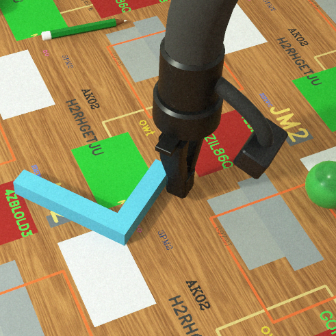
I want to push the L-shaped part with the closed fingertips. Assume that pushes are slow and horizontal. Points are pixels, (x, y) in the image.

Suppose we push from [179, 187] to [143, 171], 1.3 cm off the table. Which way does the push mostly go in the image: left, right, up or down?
left

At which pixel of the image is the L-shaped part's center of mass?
[100, 202]

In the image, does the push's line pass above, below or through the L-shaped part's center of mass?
Above it

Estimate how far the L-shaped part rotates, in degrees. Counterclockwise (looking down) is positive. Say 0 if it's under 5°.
20
